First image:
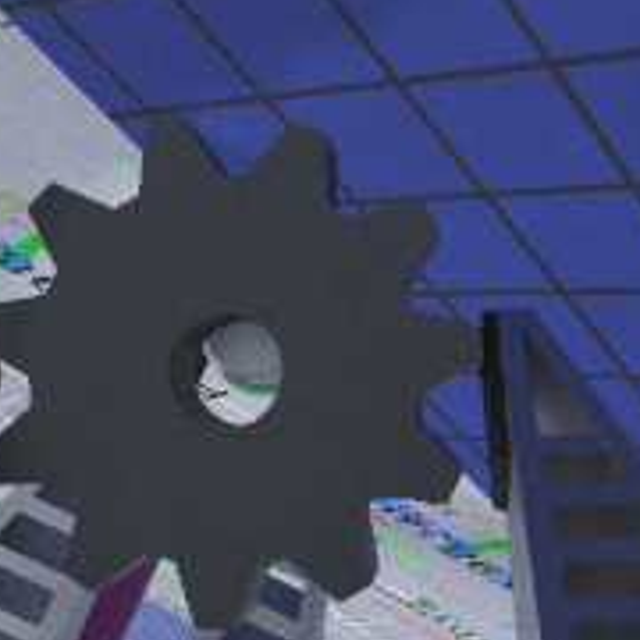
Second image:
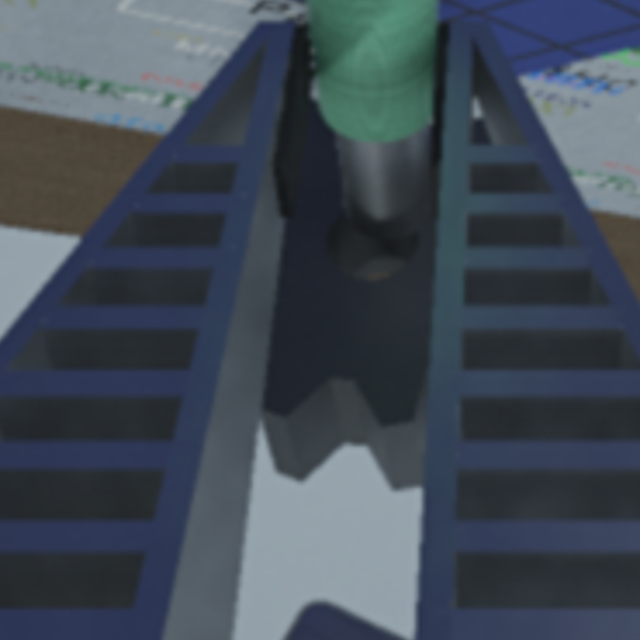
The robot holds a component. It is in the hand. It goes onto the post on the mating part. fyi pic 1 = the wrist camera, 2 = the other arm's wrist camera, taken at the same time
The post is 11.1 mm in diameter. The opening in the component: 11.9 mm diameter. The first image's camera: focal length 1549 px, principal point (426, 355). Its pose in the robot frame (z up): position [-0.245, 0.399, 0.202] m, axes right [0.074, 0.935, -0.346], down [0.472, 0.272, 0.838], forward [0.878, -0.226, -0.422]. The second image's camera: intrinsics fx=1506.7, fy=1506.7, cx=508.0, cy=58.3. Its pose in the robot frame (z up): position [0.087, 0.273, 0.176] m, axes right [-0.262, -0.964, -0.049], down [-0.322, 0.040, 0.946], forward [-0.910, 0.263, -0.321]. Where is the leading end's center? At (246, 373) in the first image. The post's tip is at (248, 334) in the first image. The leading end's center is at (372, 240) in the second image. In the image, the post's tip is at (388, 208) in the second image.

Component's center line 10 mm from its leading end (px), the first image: (233, 371)
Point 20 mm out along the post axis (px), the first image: (228, 325)
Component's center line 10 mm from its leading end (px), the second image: (379, 284)
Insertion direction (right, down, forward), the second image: [0.01, -0.67, -0.75]
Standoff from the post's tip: 1 mm
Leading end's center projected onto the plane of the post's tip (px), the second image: (371, 234)
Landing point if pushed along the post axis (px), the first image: (247, 373)

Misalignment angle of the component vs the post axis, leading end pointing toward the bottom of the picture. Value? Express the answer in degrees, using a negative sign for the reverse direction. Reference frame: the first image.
0

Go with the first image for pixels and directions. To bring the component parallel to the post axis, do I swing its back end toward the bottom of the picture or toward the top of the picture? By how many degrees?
0°

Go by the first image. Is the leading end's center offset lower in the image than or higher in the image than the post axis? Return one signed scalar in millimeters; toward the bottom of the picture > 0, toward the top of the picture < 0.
5

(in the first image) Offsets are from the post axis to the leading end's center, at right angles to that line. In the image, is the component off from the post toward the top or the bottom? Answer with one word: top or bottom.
bottom

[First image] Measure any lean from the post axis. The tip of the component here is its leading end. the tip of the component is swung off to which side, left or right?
right

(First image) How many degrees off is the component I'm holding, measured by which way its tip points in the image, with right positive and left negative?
2°

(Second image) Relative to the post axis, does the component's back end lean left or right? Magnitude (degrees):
2° right

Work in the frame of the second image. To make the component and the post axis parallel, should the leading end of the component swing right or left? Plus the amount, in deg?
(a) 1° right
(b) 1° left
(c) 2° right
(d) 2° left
c
